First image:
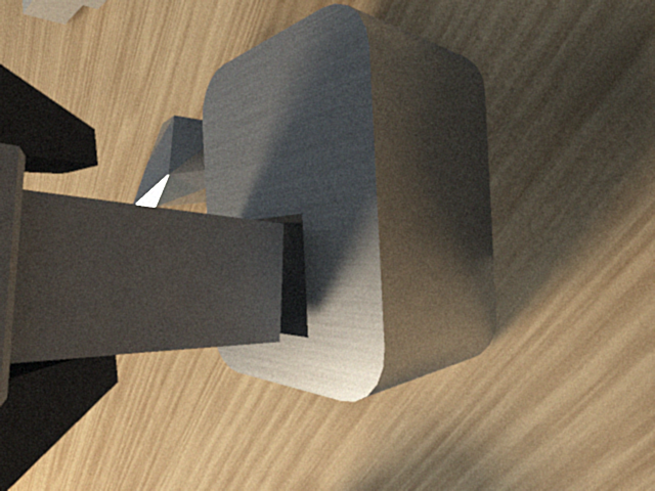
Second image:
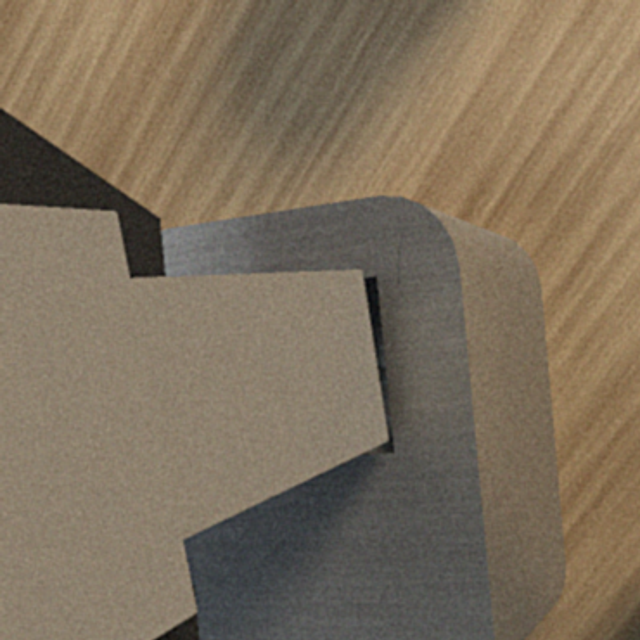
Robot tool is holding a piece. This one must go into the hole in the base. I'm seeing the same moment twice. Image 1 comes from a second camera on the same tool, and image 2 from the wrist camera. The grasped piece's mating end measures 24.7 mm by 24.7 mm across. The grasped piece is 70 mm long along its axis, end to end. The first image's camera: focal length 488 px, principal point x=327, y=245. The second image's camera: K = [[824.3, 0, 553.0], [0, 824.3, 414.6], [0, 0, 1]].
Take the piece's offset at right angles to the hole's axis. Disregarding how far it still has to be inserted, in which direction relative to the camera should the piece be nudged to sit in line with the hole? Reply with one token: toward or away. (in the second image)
away
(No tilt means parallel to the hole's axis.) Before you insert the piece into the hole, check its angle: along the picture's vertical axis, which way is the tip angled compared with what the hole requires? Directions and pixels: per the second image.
Up
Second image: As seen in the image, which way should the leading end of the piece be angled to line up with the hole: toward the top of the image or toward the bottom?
bottom
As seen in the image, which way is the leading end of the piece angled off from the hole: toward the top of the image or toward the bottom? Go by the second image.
top
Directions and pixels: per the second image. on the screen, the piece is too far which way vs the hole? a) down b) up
b
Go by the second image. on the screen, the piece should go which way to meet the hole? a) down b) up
a
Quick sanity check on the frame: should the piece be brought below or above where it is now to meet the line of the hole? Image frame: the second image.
Below
